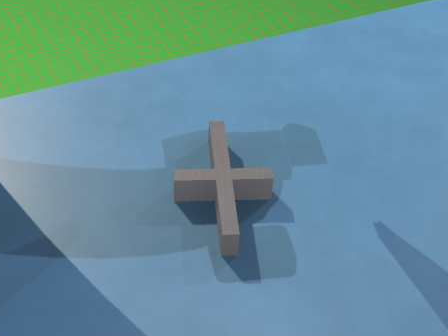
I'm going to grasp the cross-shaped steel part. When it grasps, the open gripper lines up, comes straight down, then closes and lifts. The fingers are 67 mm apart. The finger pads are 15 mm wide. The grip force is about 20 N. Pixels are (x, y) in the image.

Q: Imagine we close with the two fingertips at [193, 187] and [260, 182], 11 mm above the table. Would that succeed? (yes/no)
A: no
